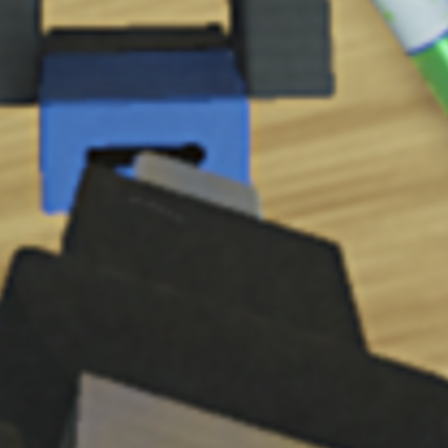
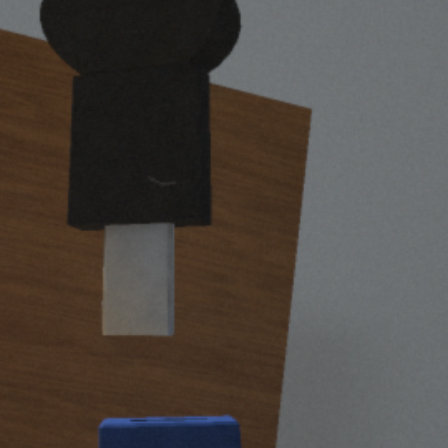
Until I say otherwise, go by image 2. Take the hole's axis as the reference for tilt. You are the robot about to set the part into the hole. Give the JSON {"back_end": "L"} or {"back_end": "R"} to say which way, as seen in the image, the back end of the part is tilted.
{"back_end": "R"}
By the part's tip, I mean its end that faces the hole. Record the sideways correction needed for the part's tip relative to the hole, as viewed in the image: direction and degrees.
Right, 2°
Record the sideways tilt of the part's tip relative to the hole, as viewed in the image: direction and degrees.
Left, 2°
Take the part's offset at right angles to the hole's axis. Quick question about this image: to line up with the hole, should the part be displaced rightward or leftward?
It should be displaced rightward.
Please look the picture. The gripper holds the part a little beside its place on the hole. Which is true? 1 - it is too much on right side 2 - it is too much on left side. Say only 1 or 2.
2
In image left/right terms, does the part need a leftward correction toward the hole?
No
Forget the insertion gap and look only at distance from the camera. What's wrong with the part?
Too close to the camera.
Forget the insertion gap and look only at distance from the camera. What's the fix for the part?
Move it away from the camera.
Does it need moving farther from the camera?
Yes.
